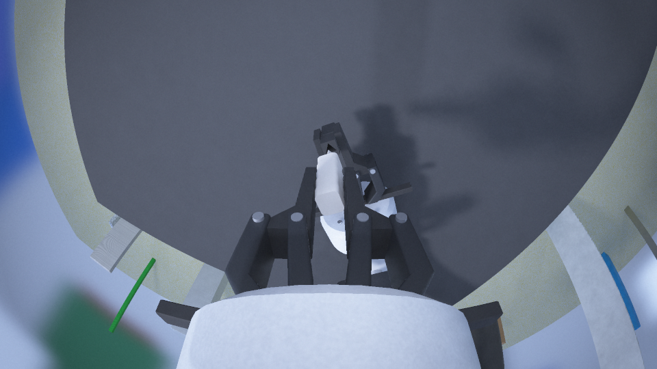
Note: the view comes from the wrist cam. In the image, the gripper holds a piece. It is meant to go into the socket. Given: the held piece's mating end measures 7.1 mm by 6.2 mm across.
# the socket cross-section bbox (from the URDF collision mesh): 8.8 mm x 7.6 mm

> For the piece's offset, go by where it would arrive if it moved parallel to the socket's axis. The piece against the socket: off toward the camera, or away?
toward the camera
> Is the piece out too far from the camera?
No
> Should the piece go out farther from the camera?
Yes
